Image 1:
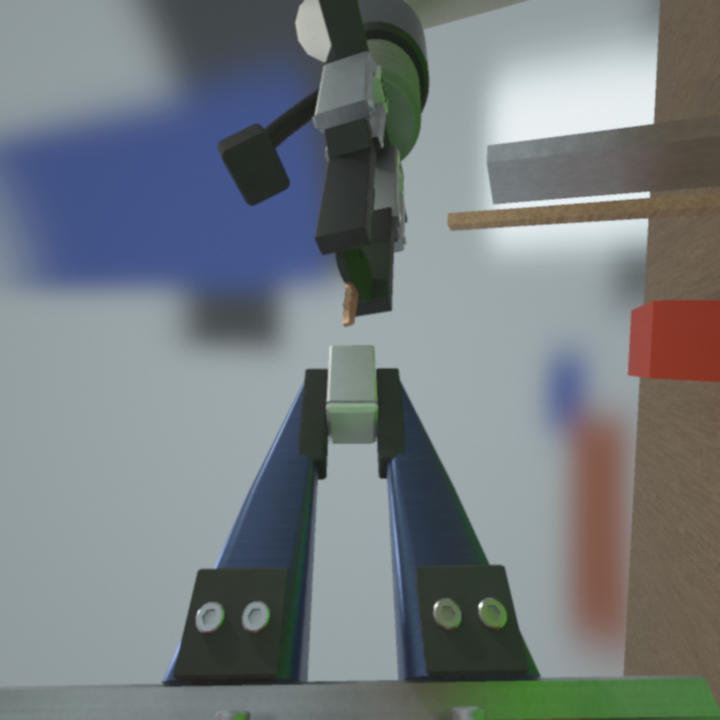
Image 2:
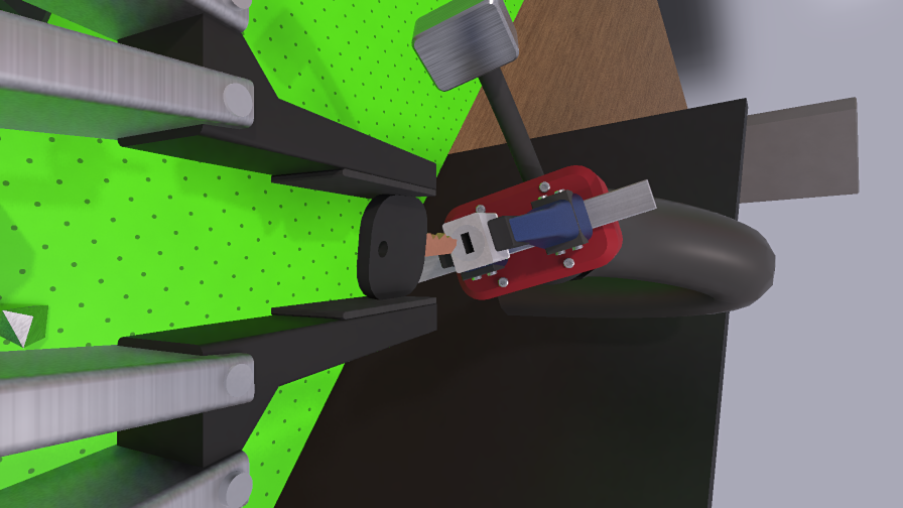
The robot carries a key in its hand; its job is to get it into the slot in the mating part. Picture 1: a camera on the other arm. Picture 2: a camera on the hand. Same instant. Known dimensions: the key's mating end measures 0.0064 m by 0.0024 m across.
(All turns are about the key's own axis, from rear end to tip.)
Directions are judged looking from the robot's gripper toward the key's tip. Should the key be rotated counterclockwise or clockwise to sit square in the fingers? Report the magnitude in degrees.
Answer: Counterclockwise, 8°
